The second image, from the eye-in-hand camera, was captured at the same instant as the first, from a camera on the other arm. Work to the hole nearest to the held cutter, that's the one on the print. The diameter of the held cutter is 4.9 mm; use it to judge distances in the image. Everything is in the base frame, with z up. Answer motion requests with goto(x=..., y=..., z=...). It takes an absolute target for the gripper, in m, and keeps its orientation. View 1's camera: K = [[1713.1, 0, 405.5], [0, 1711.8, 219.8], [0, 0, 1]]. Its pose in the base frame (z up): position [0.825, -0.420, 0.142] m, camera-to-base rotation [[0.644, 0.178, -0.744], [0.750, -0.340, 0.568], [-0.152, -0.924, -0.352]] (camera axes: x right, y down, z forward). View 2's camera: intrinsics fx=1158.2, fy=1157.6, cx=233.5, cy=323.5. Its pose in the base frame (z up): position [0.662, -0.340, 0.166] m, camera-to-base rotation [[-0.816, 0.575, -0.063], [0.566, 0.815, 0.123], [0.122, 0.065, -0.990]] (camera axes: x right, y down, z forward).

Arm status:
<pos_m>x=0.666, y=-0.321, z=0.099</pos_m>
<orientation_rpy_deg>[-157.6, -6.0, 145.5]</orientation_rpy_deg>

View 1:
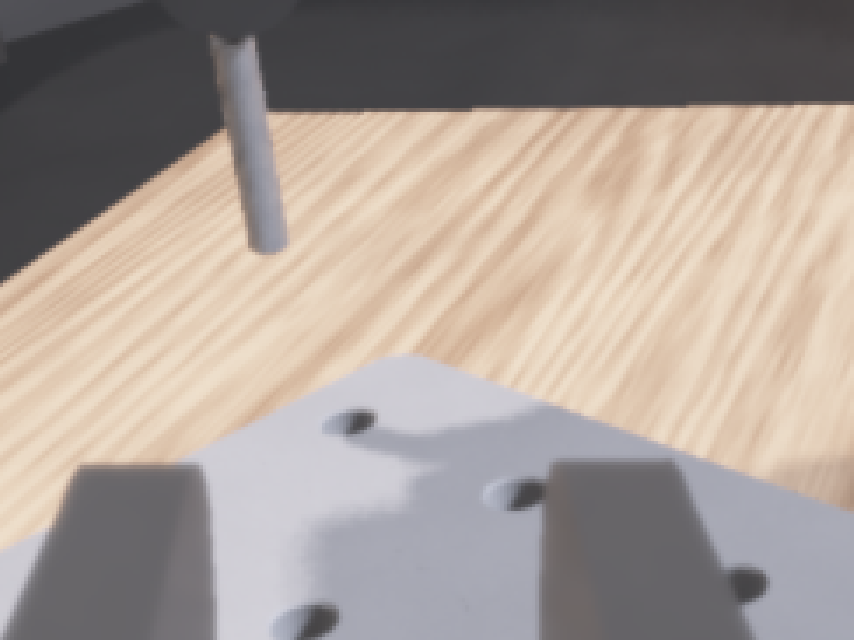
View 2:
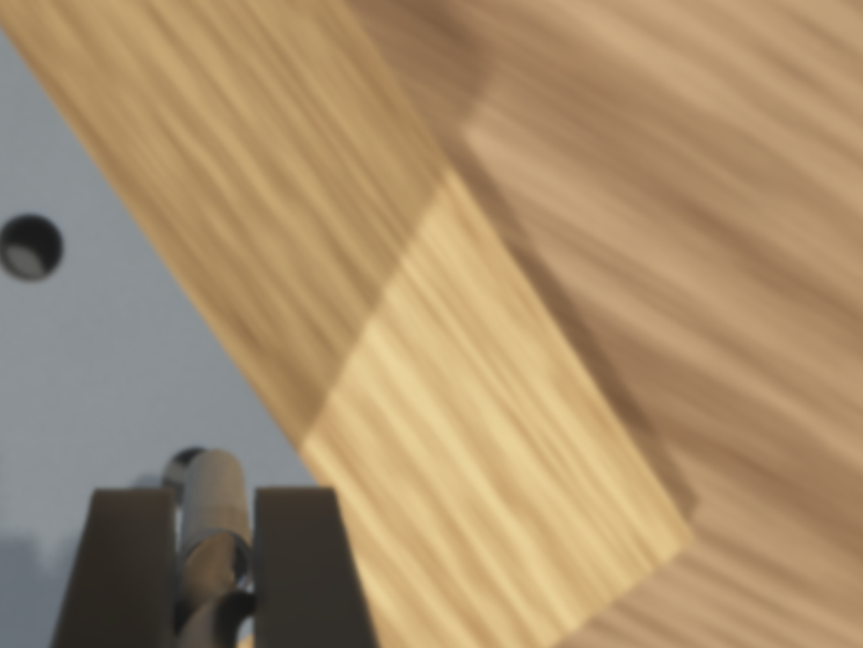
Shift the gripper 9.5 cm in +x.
goto(x=0.761, y=-0.321, z=0.099)

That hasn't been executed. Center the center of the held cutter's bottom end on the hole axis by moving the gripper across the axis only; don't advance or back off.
goto(x=0.668, y=-0.316, z=0.099)

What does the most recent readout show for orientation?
[-157.6, -6.0, 145.5]
